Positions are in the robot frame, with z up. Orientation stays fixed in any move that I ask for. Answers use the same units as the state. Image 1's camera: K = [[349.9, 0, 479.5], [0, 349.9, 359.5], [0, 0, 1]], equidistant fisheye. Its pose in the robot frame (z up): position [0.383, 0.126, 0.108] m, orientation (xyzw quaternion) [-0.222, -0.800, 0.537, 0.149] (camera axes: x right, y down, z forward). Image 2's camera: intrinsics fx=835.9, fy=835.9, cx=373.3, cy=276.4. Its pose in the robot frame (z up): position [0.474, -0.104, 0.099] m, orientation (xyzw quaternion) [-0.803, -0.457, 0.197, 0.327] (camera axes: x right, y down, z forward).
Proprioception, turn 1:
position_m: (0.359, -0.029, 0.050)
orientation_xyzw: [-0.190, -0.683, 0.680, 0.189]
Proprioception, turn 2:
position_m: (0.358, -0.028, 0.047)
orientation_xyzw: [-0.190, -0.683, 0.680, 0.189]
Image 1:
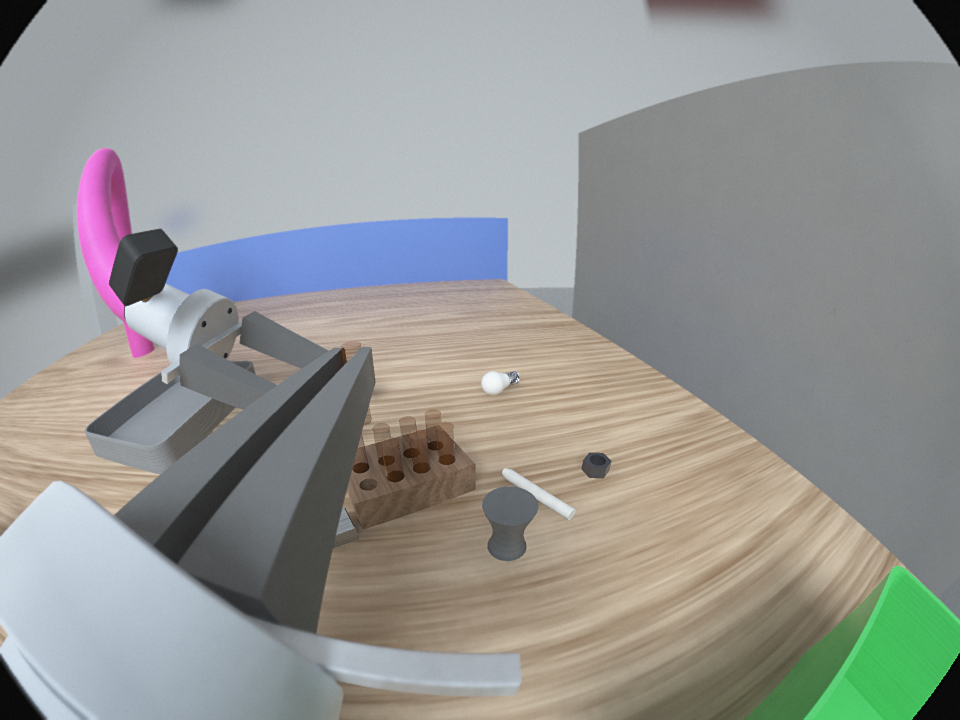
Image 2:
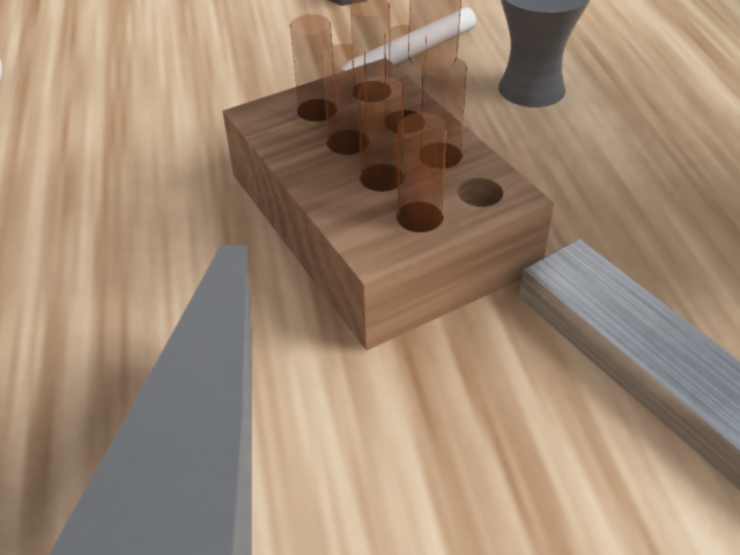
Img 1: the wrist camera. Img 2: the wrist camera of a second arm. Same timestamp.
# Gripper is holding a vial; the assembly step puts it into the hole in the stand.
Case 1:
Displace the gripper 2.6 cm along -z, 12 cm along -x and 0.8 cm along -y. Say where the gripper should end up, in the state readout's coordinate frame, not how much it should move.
(0.238, -0.036, 0.021)

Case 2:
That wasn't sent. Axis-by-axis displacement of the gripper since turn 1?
(-0.001, 0.001, -0.003)

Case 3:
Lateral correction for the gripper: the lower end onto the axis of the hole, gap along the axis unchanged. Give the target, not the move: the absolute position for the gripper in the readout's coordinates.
(0.363, -0.018, 0.047)
